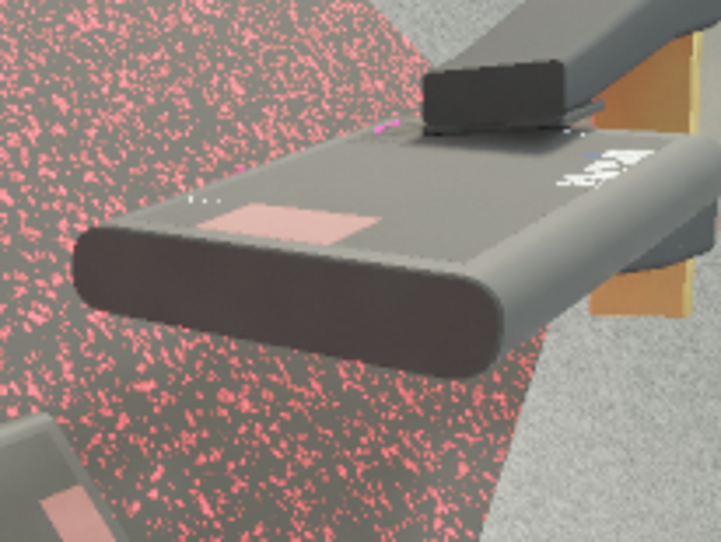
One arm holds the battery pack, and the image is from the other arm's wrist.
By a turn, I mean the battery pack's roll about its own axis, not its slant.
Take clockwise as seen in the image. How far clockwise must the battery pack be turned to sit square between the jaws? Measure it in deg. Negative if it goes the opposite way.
-8.3

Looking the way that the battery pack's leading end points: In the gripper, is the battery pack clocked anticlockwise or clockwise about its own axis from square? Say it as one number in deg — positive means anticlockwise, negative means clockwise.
8.3
